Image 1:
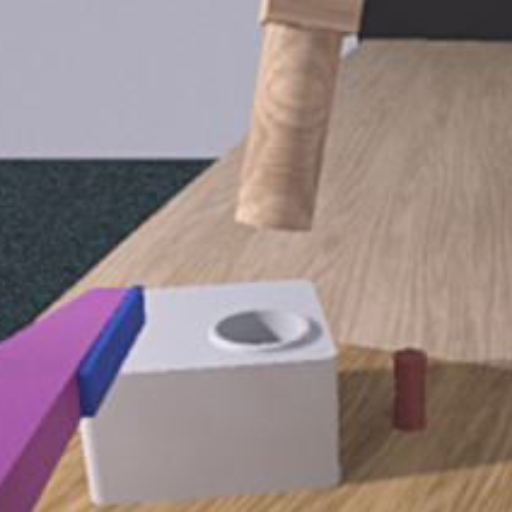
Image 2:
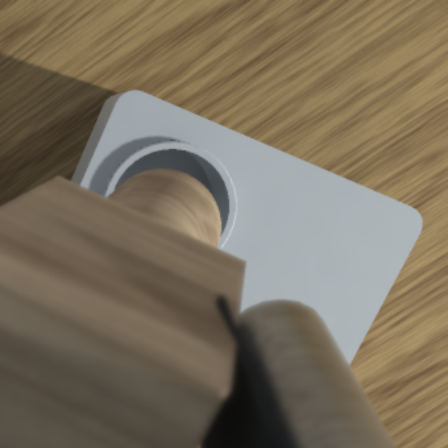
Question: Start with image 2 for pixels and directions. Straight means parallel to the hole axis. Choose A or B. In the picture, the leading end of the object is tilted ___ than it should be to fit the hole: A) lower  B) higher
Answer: B

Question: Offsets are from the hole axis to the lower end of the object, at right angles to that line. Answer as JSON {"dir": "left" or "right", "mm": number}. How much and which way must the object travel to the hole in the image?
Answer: {"dir": "right", "mm": 7}

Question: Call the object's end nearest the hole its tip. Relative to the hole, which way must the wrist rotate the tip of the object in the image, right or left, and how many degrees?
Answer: Left, 13.9 degrees

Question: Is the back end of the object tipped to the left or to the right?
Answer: left

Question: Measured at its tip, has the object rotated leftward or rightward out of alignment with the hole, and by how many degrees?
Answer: Rightward, 13.9°
